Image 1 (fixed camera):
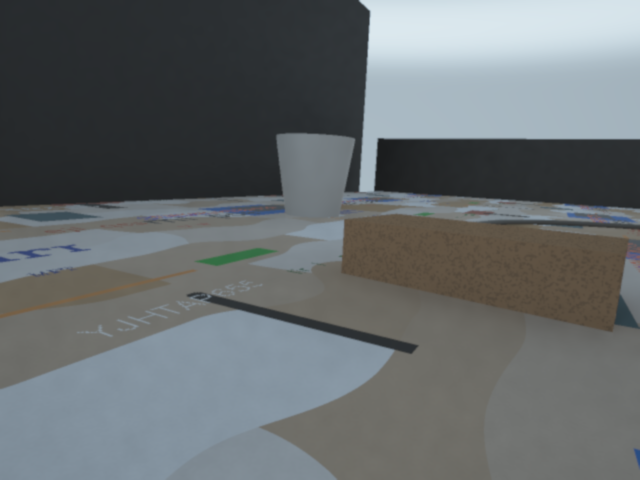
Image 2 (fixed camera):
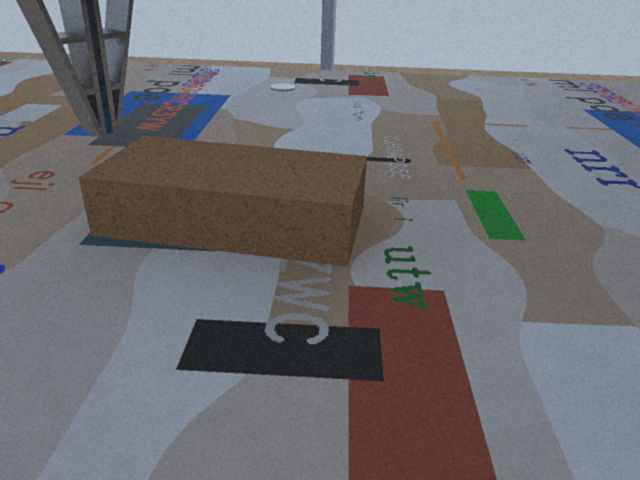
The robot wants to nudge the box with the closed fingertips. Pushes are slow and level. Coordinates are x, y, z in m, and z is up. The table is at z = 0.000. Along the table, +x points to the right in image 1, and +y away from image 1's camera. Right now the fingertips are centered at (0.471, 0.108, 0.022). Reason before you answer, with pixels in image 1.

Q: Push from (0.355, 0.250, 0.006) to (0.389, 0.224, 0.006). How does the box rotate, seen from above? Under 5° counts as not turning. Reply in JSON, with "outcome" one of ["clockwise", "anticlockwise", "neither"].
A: Center of mass: (475, 256)
Path: (317, 245) to (381, 256)
The line of the push goes through the center of mass.
That leaves almost no lever to turn it.
Answer: {"outcome": "neither"}
